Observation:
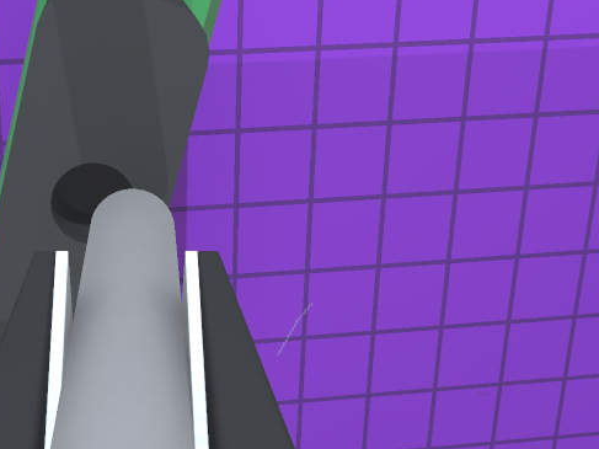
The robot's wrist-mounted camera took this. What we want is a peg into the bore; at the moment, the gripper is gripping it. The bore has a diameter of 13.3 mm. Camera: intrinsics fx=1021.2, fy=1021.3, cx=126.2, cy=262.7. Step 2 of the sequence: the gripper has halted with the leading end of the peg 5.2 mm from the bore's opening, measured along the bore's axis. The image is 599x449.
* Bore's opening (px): (93, 204)
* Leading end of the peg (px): (132, 229)
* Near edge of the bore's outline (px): (91, 162)
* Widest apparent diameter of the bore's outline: 85 px
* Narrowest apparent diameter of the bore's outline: 81 px
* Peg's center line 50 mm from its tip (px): (126, 368)
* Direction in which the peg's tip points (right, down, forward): [0.02, -0.32, 0.95]
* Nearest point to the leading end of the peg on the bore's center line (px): (93, 214)
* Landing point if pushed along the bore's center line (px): (131, 219)

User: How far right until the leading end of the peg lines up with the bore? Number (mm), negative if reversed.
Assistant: -5.9

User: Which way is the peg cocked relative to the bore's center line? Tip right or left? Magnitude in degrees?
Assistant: Right, 2°

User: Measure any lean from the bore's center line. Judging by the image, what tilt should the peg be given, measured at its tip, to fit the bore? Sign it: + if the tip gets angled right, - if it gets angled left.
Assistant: -2°

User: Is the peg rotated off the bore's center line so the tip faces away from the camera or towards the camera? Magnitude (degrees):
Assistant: Away, 1°

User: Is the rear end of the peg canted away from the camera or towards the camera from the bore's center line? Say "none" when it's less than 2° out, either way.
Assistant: none

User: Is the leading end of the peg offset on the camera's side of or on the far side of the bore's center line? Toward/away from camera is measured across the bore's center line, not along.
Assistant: Far side
